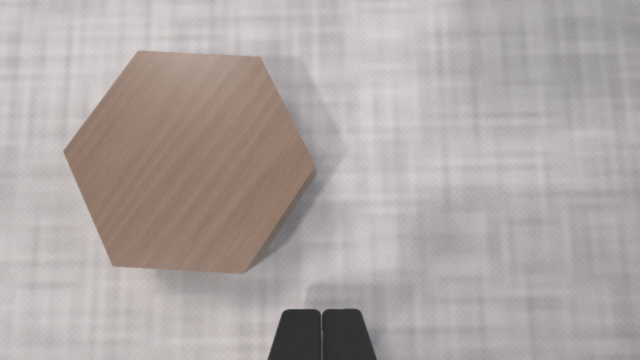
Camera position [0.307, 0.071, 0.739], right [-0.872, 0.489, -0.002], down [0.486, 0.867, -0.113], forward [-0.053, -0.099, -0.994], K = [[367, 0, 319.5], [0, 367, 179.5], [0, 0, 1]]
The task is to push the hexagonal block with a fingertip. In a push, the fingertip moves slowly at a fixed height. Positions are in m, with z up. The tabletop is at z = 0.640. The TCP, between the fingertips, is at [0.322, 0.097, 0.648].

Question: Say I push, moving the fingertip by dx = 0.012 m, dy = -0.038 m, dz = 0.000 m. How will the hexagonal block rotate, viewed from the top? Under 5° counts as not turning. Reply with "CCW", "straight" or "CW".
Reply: CW

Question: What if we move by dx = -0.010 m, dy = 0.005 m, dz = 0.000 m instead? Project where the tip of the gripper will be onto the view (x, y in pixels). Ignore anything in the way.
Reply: [370, 347]

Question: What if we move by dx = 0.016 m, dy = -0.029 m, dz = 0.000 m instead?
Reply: [206, 275]
